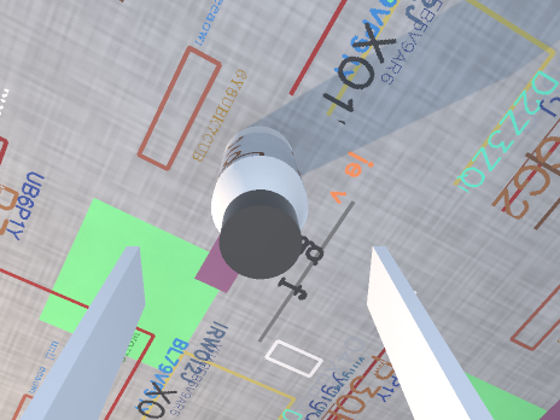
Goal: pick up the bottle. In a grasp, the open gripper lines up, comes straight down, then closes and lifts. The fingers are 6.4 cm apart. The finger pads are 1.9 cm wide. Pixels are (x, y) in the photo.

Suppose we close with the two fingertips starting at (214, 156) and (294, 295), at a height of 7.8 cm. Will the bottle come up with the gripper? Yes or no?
Yes
